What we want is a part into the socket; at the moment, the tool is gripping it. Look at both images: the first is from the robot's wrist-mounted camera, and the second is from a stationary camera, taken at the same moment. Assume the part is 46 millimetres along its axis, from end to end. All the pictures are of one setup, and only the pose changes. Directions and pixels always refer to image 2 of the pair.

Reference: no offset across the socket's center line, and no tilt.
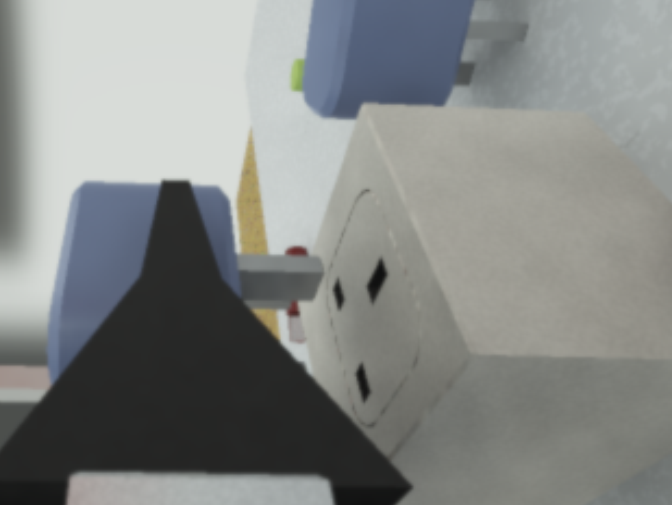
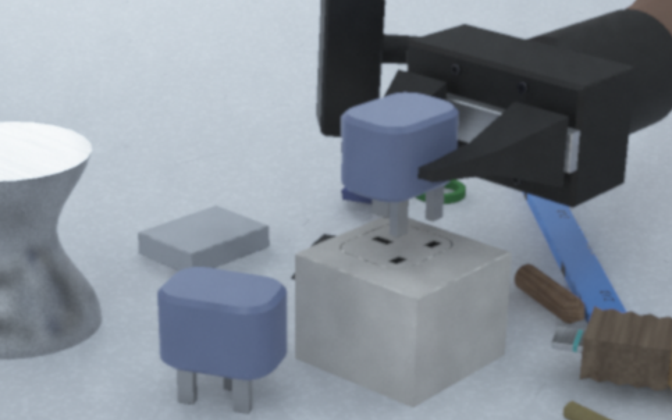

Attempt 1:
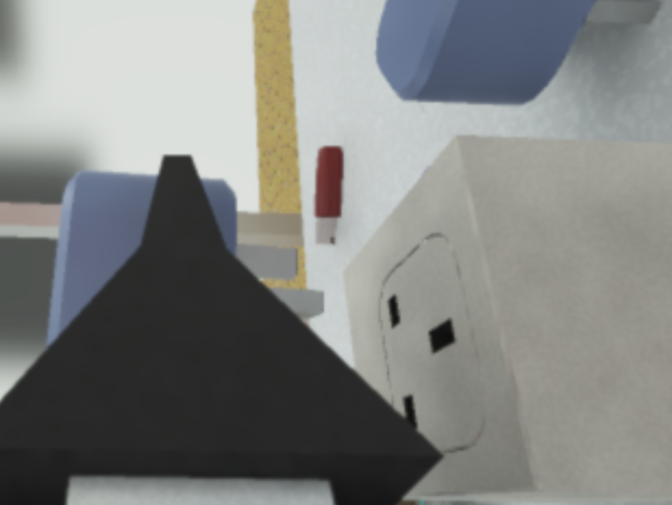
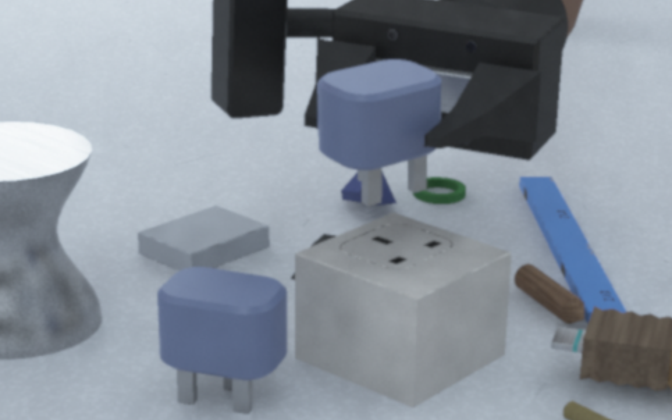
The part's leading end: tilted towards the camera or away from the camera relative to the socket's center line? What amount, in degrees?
2.1° away
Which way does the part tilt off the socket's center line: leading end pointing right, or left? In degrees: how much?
1.1° right

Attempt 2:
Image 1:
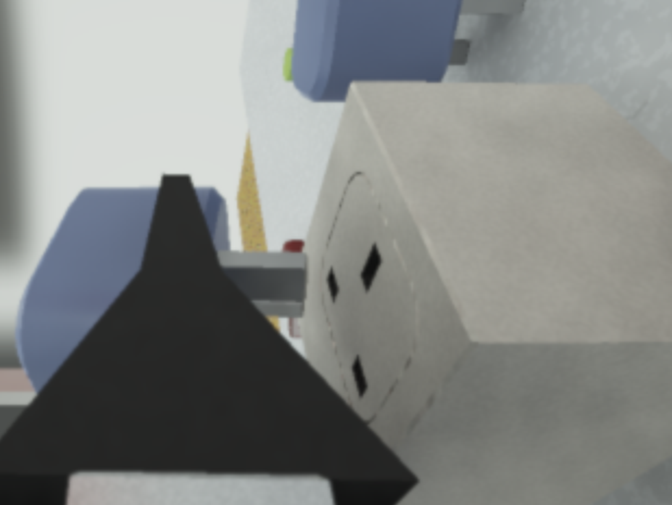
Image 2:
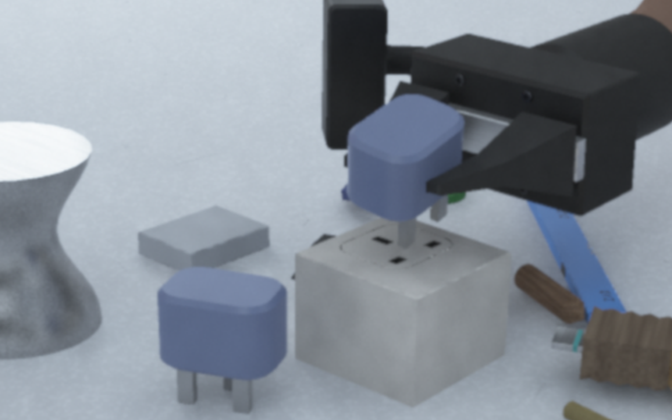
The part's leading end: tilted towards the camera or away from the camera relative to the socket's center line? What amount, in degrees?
14.4° away
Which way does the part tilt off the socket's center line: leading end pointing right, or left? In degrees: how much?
0.7° left

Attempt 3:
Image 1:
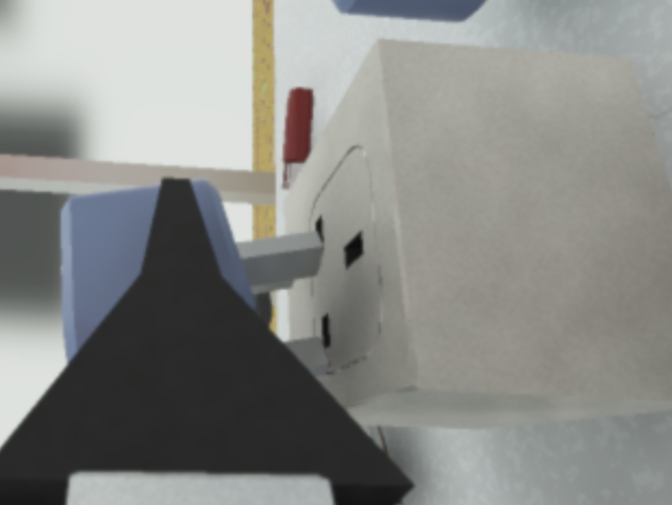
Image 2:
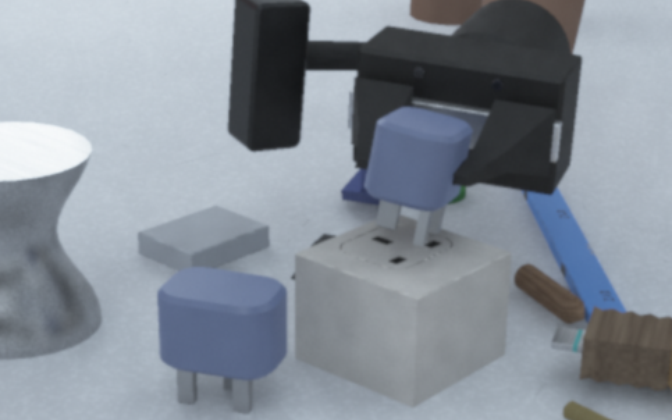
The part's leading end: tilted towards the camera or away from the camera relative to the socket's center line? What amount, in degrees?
6.5° towards
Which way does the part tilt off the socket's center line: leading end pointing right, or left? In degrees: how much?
9.5° left

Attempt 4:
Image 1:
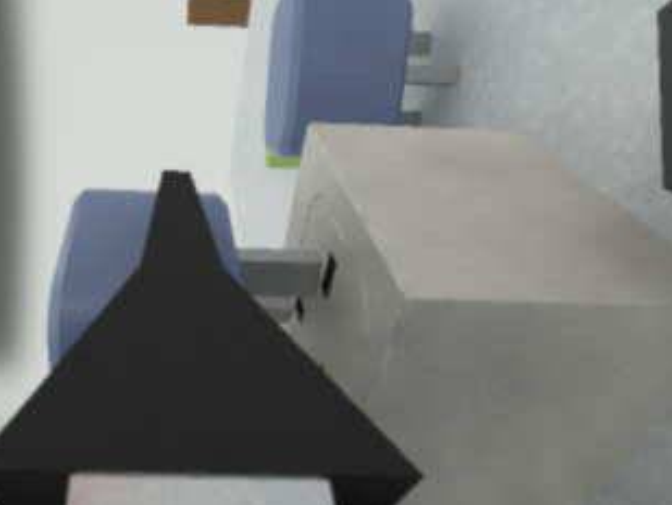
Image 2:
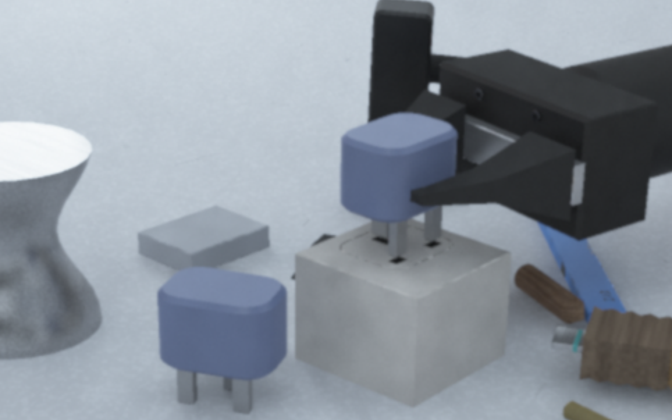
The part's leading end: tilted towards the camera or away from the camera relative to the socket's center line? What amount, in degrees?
0.1° towards
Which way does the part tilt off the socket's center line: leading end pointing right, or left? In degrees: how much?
0.1° right
